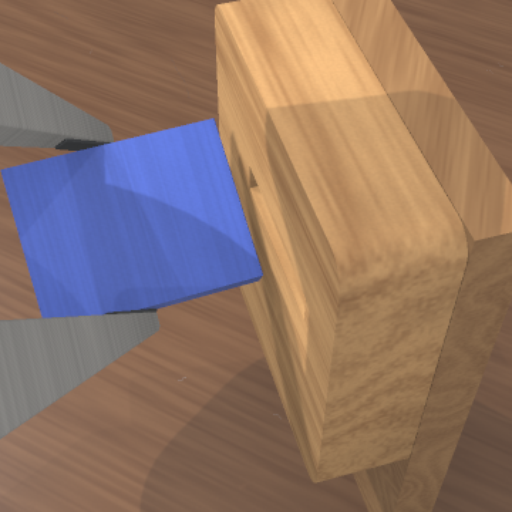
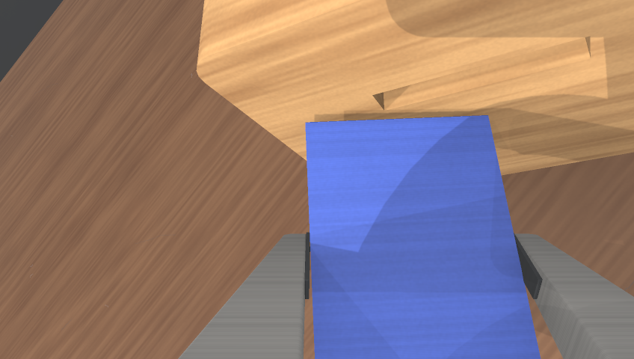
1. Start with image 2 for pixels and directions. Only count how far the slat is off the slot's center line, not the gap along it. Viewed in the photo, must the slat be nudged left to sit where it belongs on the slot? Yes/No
No
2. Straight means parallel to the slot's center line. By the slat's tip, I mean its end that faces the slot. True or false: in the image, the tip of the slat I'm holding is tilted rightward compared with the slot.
False
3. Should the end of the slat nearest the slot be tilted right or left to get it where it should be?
right
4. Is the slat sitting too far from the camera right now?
Yes
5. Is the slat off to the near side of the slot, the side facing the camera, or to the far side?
far
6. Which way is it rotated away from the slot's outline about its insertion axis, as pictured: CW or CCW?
CW
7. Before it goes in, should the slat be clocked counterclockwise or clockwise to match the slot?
counterclockwise
